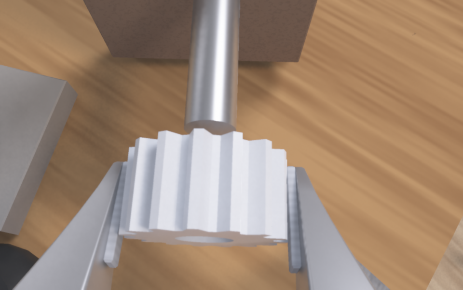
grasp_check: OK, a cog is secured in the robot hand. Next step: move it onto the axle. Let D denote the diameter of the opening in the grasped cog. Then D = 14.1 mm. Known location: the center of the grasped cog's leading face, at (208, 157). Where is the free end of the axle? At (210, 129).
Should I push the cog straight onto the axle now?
Yes. It's lined up and straight, so slide it straight on.
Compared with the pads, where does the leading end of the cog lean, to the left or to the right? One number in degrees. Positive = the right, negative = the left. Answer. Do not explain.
0
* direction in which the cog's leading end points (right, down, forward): [0.03, -0.94, 0.33]
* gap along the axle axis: 7.5 mm
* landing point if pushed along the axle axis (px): (210, 129)
